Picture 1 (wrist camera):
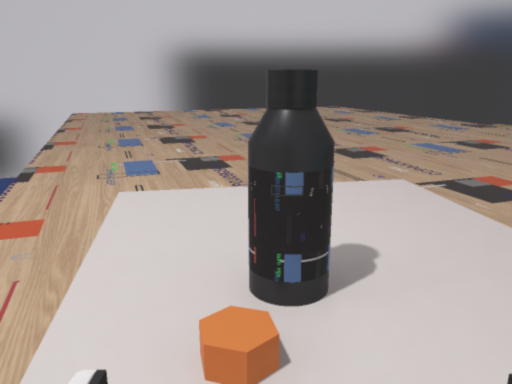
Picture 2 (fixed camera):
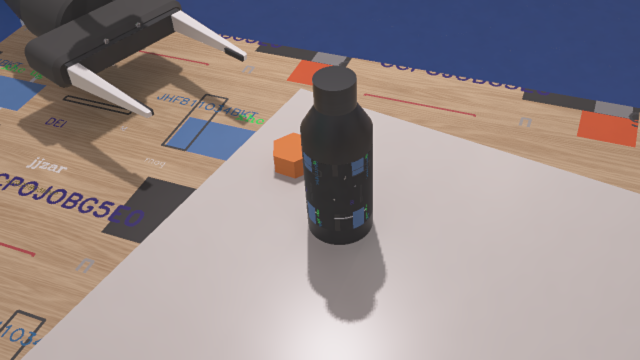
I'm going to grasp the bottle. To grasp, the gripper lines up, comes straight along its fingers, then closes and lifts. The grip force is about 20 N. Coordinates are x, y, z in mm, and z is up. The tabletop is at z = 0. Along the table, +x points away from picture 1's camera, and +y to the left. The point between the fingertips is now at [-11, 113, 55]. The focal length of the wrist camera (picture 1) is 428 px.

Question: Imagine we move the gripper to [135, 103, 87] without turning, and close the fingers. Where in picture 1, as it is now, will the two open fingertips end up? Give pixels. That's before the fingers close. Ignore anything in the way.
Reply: [209, 148] and [381, 148]

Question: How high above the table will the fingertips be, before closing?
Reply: 87 mm

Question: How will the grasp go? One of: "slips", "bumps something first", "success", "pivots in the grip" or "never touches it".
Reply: success
